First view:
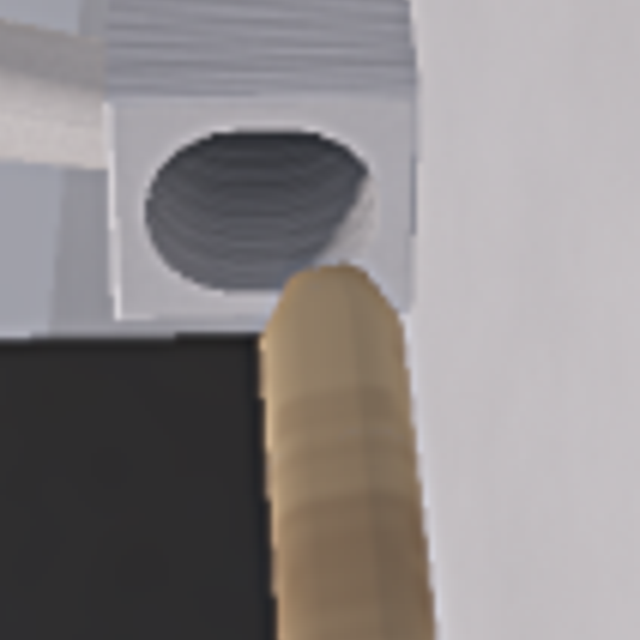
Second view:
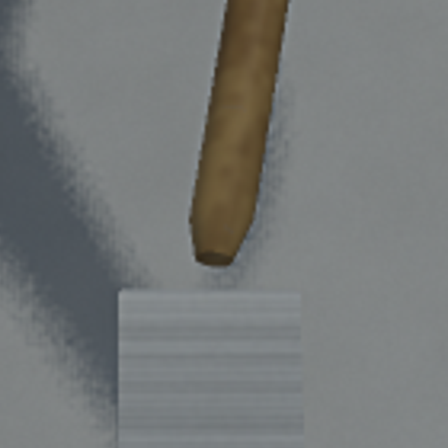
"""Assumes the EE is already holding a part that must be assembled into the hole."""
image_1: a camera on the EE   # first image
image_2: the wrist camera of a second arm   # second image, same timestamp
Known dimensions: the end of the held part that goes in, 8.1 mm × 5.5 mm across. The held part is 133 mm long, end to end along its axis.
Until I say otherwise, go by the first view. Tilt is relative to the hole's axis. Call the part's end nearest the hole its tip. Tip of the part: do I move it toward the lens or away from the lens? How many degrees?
Away from the lens, 10°

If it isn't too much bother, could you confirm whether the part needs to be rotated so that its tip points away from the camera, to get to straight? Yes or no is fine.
Yes

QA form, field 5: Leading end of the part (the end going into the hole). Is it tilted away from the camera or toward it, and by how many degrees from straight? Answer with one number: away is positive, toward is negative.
-10°

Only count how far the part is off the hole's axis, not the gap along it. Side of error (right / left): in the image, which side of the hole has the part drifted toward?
Right

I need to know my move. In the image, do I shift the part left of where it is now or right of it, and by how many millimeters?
Left of it, 3.5 mm

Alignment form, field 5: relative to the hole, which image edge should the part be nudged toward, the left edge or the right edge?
Left edge

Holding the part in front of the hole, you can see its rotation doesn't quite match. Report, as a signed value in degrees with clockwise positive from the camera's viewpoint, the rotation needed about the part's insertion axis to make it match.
+12 degrees

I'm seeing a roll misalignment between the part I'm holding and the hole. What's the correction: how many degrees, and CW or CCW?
12° CW

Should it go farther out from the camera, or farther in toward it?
Farther in toward the camera, 1.3 mm.

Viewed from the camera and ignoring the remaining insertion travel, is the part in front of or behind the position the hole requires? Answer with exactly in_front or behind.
behind
